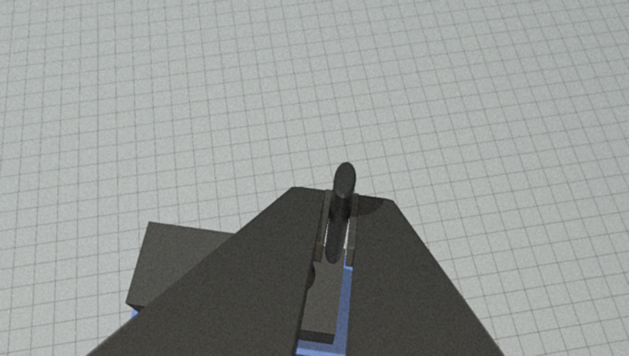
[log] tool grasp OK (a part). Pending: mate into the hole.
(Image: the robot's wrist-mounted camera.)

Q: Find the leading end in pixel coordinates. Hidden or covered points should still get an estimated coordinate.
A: (334, 248)
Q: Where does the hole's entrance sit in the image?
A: (307, 275)
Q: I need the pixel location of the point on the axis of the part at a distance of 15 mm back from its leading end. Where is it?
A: (339, 212)
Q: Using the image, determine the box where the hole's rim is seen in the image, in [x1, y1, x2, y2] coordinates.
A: [300, 261, 315, 290]
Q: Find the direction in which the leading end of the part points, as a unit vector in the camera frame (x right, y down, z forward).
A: [-0.05, 0.58, 0.81]
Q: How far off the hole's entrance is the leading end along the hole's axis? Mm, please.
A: Can't tell exactly when looking along the axis: probably 27 to 44 mm. A side view would settle it.
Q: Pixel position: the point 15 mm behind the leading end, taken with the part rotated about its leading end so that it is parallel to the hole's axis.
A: (337, 225)
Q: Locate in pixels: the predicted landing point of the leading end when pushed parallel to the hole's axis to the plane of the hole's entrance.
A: (328, 290)
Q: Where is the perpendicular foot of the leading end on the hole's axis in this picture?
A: (307, 230)
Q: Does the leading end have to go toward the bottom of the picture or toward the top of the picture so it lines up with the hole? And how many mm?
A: 4.1 mm up
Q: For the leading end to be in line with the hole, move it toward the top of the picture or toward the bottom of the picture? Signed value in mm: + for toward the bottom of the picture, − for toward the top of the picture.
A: -4.1
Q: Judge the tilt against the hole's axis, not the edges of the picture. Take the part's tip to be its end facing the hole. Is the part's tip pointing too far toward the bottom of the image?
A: Yes
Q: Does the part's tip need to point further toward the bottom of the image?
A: No
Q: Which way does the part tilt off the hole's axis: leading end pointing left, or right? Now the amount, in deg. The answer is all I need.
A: 2° left
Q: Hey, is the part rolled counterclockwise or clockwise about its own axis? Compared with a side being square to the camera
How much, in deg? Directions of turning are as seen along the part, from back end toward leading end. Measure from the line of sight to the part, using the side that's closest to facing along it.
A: 1° counterclockwise
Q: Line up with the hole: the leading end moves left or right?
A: left
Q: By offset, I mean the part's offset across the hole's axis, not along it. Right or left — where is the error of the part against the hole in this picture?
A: Right
